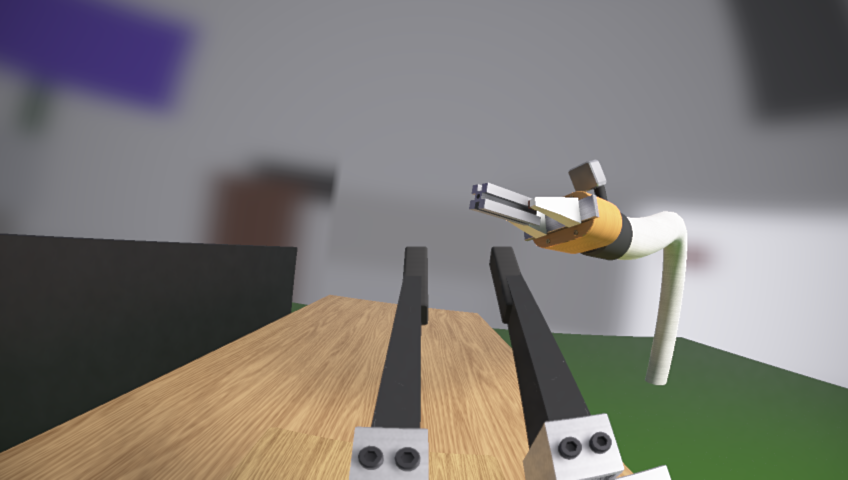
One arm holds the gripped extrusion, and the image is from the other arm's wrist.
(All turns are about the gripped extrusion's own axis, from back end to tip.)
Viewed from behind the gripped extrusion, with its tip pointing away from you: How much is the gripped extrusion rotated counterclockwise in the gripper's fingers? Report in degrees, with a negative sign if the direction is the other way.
15
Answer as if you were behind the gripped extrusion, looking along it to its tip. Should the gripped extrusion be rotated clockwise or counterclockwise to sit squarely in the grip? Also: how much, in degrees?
clockwise, 15°
